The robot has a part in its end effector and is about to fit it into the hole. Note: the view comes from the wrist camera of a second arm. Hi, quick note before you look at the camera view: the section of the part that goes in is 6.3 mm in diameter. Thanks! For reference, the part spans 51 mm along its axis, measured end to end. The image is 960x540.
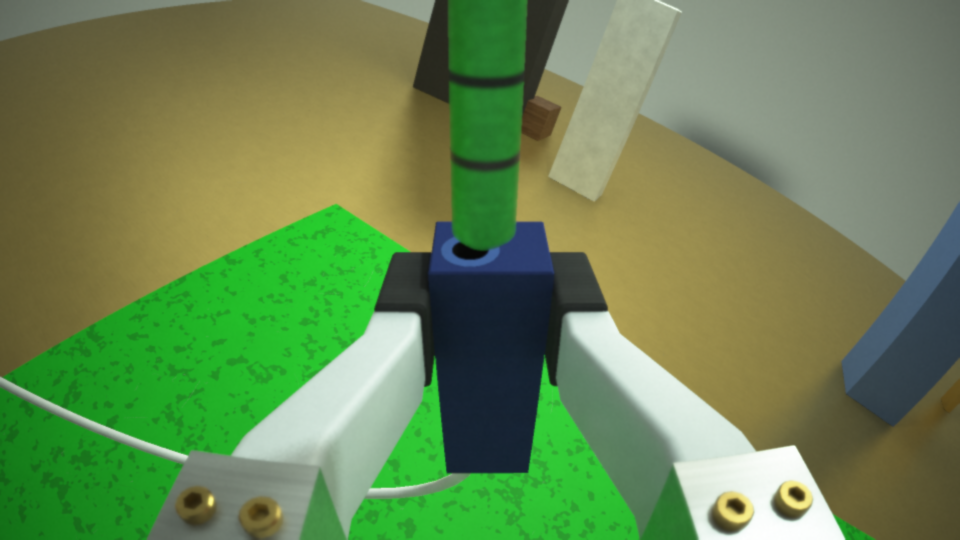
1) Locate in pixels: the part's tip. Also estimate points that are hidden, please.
(483, 237)
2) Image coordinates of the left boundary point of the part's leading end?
(461, 237)
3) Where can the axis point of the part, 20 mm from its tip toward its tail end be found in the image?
(487, 39)
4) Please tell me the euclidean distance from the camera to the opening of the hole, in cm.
9.3 cm
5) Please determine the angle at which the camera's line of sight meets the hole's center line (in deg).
56°
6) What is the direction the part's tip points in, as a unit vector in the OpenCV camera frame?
[-0.01, 0.79, 0.61]
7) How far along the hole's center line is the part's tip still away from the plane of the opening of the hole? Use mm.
25 mm
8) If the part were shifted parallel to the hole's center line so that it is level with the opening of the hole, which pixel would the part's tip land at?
(482, 393)
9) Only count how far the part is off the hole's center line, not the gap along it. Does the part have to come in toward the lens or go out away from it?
out
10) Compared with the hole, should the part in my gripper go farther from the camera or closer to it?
It should go farther from the camera.
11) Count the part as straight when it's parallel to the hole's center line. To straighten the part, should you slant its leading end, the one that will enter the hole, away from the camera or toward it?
toward
